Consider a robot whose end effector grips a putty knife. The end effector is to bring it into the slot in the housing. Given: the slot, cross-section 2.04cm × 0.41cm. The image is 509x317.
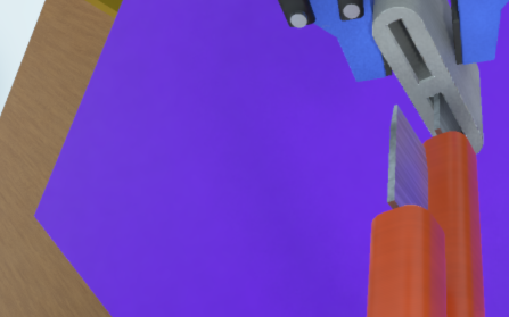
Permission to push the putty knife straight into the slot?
Yes. It's lined up and straight, so slide it straight in.
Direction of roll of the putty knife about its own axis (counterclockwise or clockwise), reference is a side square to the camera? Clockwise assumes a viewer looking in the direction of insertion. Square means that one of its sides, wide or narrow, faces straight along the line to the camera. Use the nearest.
counterclockwise
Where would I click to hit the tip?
(410, 127)
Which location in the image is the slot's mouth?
(410, 52)
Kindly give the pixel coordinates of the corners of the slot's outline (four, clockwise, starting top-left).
(387, 26), (400, 19), (432, 77), (419, 82)
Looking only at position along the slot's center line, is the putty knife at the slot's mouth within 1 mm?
no
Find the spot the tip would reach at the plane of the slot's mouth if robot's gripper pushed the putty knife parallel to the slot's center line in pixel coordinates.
(411, 52)
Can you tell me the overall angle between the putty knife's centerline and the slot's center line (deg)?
0.5°
